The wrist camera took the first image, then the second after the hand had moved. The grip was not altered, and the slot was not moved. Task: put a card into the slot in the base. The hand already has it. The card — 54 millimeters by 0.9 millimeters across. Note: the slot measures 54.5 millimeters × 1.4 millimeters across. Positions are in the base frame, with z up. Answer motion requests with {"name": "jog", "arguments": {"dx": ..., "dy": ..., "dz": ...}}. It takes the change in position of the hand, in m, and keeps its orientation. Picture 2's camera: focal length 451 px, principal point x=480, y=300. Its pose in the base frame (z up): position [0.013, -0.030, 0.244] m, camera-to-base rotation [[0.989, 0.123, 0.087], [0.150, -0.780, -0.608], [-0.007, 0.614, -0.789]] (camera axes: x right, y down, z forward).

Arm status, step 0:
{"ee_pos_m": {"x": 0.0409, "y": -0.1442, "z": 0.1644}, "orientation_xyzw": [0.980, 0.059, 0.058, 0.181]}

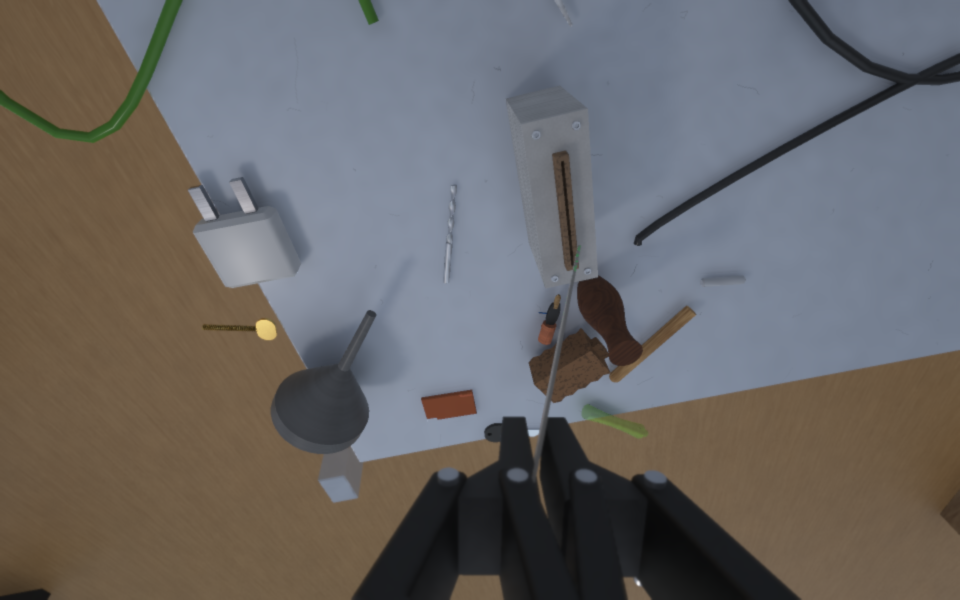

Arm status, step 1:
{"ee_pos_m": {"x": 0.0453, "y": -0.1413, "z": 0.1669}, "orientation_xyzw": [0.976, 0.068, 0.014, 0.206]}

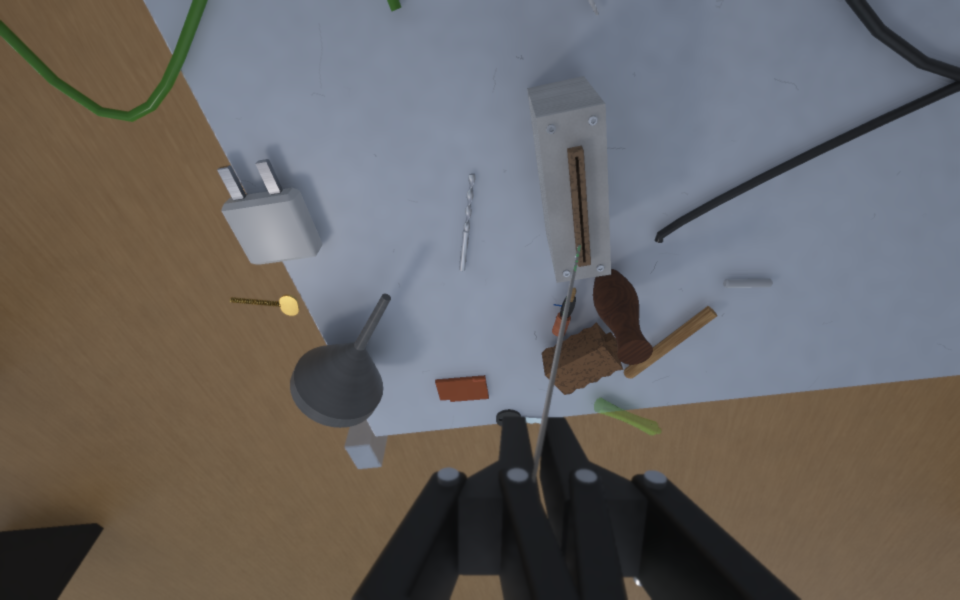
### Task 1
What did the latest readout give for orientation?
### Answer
[0.976, 0.068, 0.014, 0.206]
